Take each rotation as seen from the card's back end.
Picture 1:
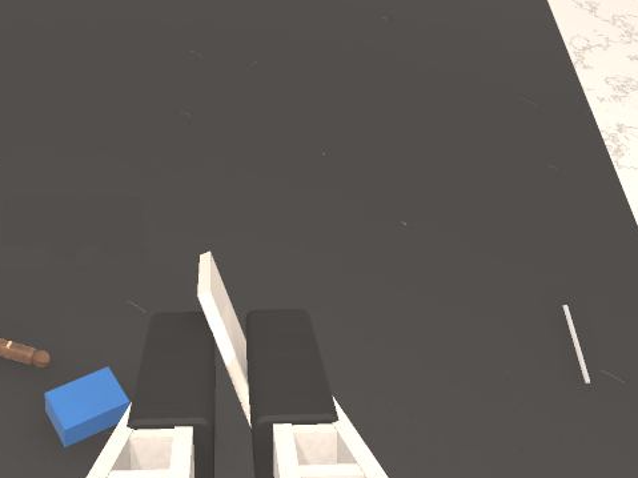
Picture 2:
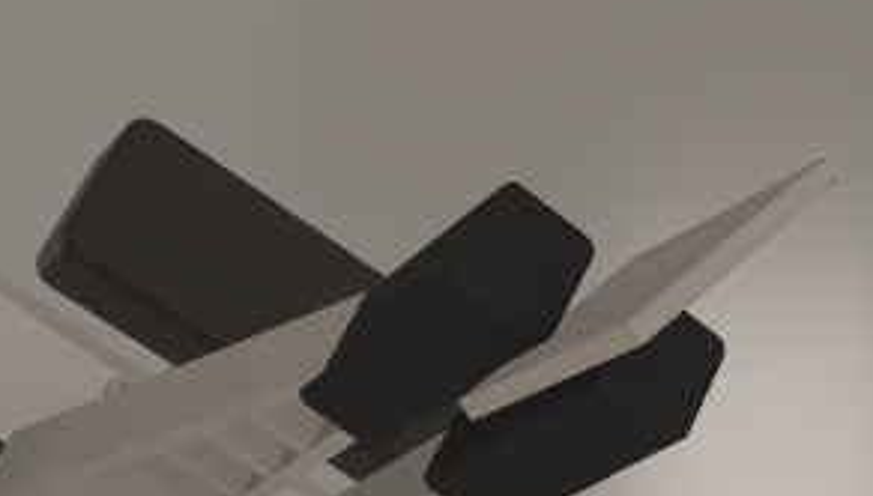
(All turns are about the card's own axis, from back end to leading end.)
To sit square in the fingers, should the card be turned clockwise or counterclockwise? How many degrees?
19.7° clockwise
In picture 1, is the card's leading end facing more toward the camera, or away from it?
away
